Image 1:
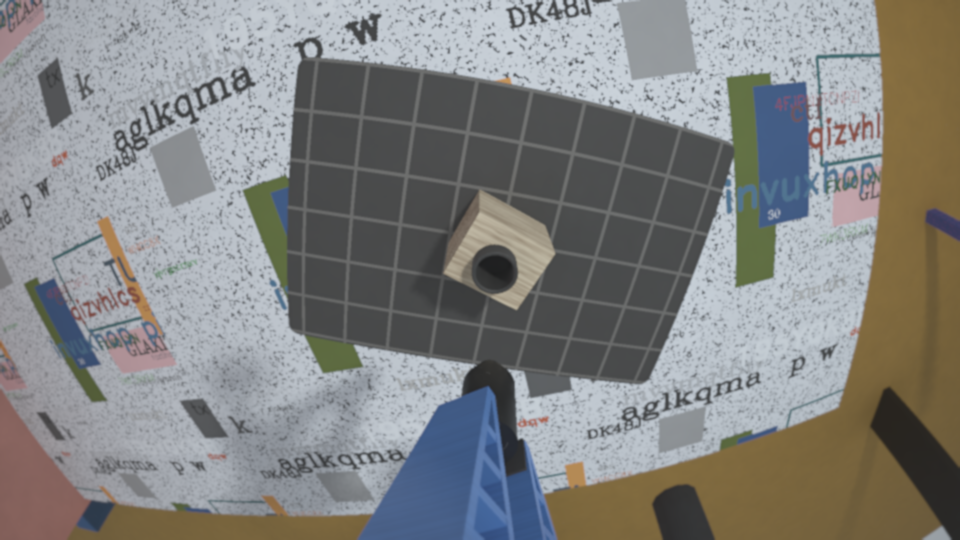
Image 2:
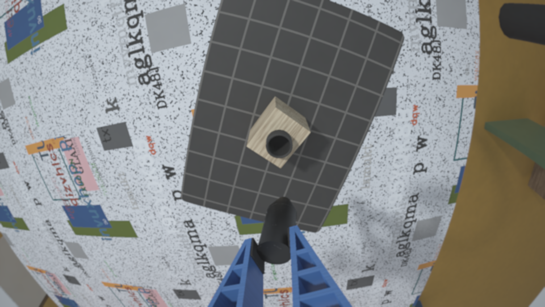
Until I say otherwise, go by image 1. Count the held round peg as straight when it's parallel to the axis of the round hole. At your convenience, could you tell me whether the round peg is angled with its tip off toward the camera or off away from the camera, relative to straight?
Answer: Away
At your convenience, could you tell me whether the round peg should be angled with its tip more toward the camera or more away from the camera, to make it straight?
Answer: Toward
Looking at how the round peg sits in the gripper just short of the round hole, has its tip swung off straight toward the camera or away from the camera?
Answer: Its tip has swung 8.3° away from the camera.
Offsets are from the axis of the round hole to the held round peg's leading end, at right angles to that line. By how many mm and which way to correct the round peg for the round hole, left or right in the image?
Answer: 4.6 mm right
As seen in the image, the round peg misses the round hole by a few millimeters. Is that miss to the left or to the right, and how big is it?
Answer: To the left, 4.6 mm
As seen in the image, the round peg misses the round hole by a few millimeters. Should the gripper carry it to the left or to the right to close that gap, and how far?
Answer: To the right, 4.6 mm
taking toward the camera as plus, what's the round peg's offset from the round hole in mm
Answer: -1.7 mm
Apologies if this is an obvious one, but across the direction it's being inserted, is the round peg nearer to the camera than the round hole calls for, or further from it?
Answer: further
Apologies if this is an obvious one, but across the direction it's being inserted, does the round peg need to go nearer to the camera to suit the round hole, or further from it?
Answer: nearer
